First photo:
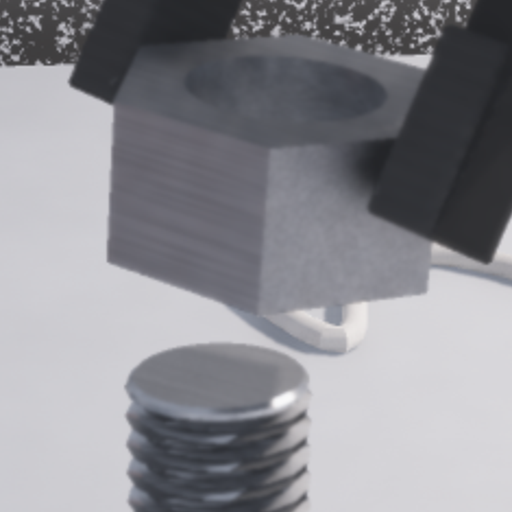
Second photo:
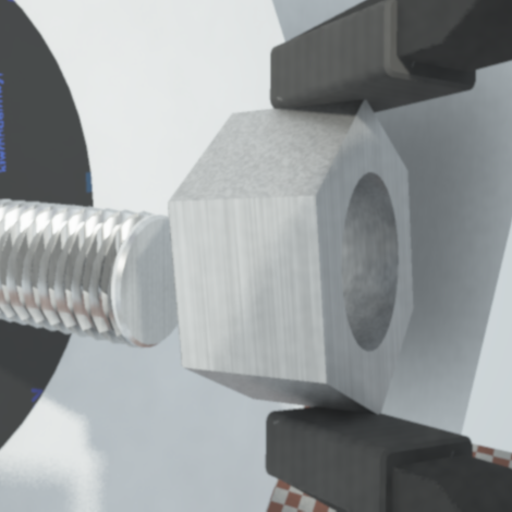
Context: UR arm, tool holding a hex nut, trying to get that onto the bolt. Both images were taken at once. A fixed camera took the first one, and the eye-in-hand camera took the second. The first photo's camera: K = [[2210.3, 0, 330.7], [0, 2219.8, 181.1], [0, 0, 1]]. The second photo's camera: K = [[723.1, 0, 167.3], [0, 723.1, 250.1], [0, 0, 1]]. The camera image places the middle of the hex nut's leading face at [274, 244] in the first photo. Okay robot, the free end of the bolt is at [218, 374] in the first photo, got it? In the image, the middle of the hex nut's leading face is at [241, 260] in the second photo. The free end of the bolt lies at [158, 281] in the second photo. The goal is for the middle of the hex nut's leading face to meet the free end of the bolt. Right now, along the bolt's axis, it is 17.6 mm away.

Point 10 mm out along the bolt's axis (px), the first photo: [217, 299]
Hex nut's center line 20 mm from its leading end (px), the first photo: [285, 90]
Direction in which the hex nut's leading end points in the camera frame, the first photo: [-0.08, 0.93, 0.35]
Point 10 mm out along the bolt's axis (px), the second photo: [209, 289]
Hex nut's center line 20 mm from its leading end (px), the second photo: [370, 261]
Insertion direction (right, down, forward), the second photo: [-0.83, -0.10, 0.55]
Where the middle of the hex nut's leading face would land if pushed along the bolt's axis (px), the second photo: [147, 248]
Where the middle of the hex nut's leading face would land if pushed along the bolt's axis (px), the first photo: [274, 376]
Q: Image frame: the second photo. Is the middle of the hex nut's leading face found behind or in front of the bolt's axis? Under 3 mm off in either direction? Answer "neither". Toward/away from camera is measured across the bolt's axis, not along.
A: In front
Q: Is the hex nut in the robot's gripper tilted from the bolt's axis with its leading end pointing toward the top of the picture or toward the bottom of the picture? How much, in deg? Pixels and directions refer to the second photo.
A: Down, 5°
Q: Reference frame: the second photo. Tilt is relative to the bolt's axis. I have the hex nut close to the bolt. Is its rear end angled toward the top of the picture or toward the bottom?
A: Top
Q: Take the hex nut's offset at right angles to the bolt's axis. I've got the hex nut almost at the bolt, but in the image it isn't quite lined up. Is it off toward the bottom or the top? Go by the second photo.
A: top
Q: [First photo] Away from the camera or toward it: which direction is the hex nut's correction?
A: Away from the camera.
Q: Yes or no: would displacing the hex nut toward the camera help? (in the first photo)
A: No
